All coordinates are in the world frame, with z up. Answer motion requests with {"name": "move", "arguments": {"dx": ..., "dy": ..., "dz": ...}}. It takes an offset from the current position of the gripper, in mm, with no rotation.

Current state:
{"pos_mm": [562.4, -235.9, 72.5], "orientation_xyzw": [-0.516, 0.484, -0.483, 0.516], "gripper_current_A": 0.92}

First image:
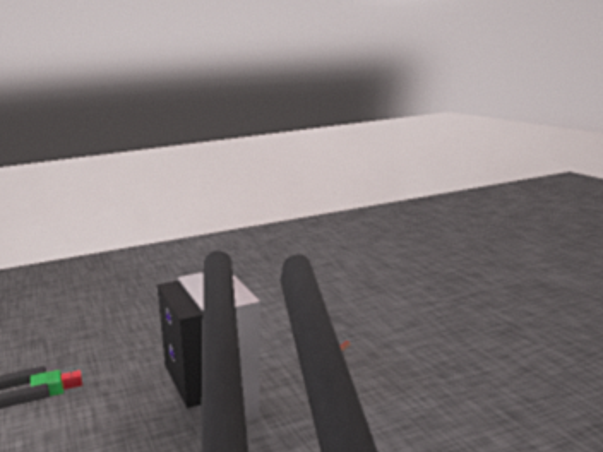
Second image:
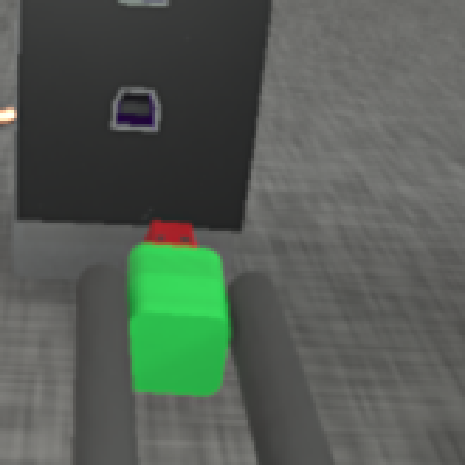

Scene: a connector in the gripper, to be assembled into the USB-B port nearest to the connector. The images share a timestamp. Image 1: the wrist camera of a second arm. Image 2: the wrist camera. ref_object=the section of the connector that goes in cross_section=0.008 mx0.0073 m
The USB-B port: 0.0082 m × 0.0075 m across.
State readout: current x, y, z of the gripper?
[562.4, -235.9, 72.5]
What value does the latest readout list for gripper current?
0.92 A
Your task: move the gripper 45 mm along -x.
{"name": "move", "arguments": {"dx": -45.0, "dy": 0.0, "dz": 0.0}}
